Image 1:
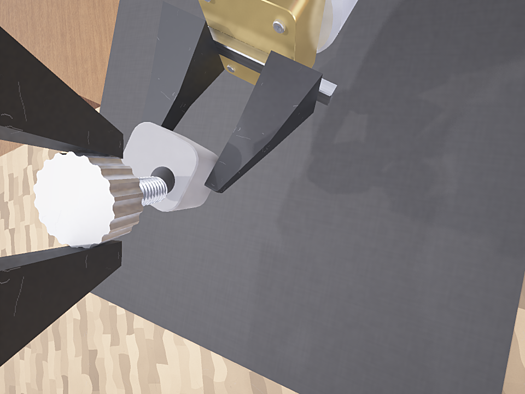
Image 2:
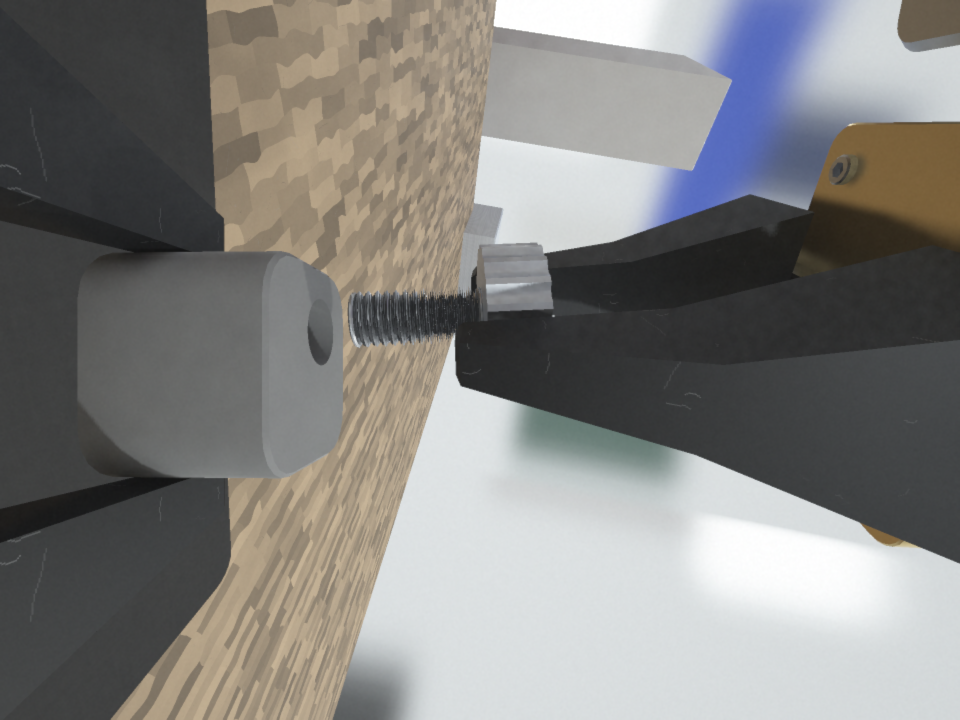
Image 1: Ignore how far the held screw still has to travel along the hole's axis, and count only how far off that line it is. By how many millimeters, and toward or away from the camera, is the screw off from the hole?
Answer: 1 mm toward the camera.

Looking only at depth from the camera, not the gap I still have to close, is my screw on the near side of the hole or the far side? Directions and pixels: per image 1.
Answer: It's on the near side.

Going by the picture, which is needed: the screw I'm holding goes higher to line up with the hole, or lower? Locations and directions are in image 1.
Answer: higher

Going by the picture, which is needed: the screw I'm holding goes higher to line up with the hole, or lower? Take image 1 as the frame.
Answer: higher

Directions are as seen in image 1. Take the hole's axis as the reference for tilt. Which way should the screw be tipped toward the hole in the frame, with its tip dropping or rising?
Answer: dropping

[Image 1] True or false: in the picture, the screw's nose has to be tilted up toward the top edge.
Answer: False
